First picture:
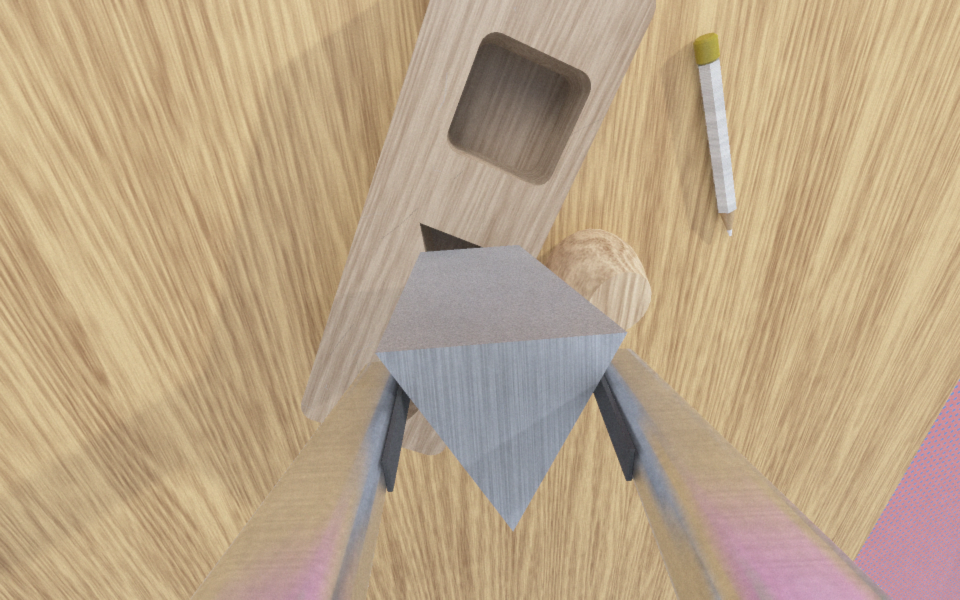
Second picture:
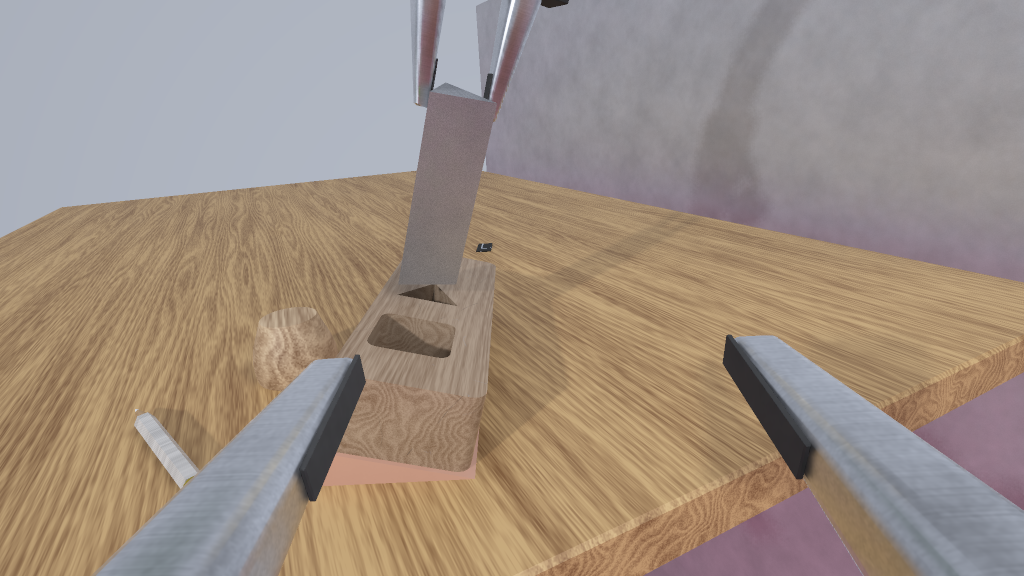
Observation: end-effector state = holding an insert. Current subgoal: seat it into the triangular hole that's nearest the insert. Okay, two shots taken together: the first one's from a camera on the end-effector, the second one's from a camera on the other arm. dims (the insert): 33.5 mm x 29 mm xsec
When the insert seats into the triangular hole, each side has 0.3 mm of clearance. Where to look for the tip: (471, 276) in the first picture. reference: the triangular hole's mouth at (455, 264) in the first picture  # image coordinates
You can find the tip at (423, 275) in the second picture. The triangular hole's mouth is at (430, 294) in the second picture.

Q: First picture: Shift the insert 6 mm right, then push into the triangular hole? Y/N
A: No. That move goes the wrong way. Swing the insert's rear end 10 degrees away from the camera, pivoting on its tip. Turn it 26 degrees clockwise, as seen from its rear end. Shift the insert 6 mm left. Then guide it straight in.
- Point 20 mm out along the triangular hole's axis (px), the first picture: (454, 284)
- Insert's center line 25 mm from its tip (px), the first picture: (475, 291)
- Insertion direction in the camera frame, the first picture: [-0.02, -0.40, 0.92]
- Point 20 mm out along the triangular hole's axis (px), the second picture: (435, 261)
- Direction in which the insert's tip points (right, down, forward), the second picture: [-0.24, 0.84, 0.48]
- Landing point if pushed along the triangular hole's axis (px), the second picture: (420, 293)
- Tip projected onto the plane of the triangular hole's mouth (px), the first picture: (471, 265)
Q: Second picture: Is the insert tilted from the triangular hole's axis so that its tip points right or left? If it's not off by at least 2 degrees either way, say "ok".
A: ok
